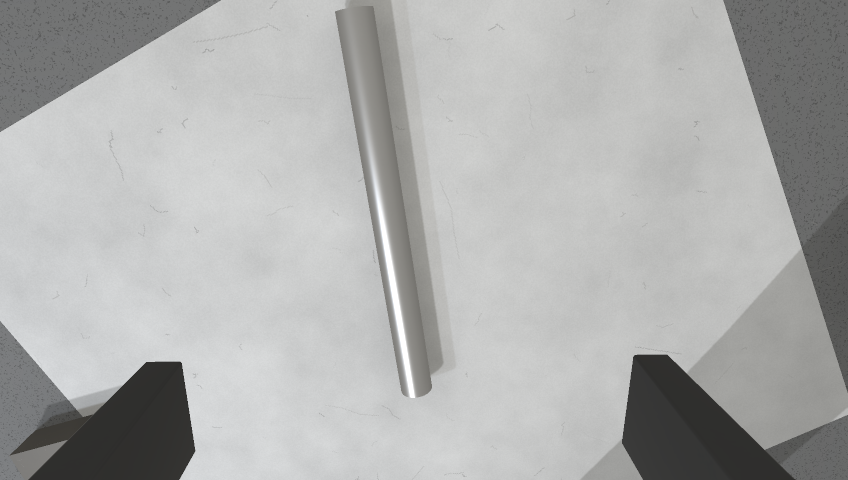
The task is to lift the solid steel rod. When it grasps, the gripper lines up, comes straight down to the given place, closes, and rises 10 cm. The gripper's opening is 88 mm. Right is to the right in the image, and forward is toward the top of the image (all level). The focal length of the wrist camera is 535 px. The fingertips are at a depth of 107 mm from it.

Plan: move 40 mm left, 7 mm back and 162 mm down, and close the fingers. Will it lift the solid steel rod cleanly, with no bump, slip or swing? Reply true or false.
true
